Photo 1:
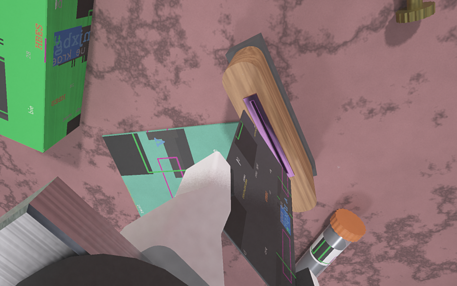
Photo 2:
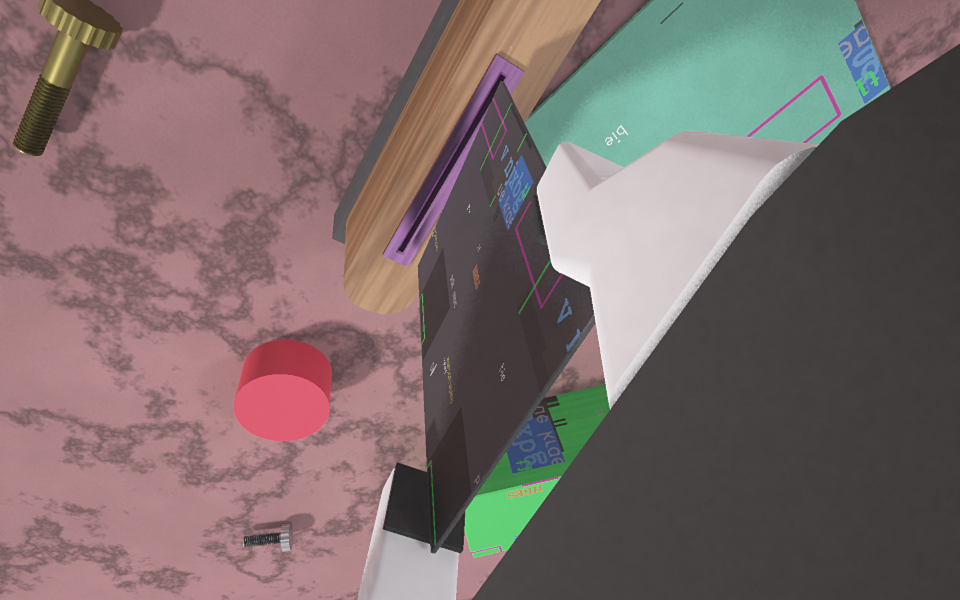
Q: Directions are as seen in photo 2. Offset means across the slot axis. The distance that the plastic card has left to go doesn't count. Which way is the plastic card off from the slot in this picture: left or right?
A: right

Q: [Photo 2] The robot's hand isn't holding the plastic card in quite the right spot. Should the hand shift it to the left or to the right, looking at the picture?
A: It should shift it to the left.

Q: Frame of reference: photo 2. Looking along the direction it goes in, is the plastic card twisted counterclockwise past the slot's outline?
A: Yes.

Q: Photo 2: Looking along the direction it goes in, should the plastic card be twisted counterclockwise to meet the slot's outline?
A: No.

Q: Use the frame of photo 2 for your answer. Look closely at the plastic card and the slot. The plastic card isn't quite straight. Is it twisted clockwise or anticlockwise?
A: anticlockwise

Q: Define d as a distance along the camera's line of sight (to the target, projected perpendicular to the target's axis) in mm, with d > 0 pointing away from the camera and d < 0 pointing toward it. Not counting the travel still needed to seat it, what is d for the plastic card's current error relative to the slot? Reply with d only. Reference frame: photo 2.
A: 0.9

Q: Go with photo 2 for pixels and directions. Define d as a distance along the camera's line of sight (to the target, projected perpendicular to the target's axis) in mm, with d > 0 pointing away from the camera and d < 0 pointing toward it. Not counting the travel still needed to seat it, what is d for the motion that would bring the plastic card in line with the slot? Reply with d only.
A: -0.9

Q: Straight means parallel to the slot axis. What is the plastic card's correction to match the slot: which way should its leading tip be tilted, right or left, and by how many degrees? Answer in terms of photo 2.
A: Left, 4 degrees

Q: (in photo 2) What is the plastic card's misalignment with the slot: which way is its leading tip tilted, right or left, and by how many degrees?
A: Right, 4 degrees
